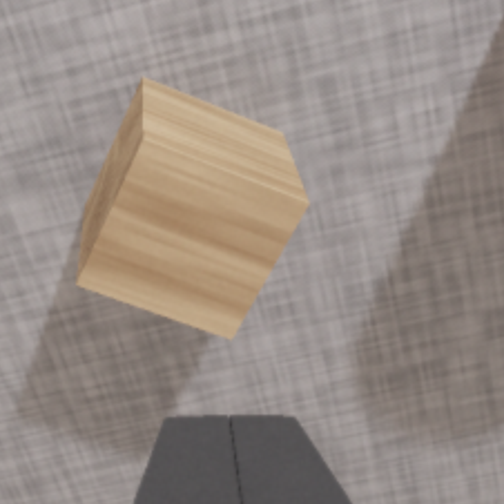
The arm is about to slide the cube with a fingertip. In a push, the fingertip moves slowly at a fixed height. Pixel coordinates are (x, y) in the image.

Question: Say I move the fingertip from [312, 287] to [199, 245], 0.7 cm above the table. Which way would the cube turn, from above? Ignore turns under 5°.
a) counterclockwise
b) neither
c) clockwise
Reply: c
